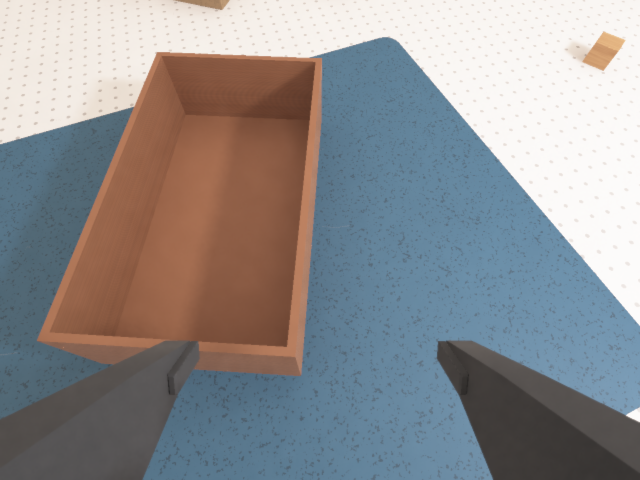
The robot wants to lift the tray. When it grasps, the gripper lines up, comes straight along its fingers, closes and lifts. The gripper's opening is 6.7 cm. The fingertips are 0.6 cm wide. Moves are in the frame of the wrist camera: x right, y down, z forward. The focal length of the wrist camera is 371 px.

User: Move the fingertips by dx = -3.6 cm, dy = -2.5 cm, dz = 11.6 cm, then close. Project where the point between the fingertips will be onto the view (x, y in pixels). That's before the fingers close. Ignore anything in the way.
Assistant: (259, 250)

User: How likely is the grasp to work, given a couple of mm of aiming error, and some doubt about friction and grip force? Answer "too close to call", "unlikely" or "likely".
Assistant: likely

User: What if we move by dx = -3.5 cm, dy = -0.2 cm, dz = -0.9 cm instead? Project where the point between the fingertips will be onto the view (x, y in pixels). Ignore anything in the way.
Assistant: (182, 350)

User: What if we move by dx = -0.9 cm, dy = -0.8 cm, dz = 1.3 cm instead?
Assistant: (290, 313)

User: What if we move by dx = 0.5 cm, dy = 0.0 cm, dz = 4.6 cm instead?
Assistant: (331, 316)
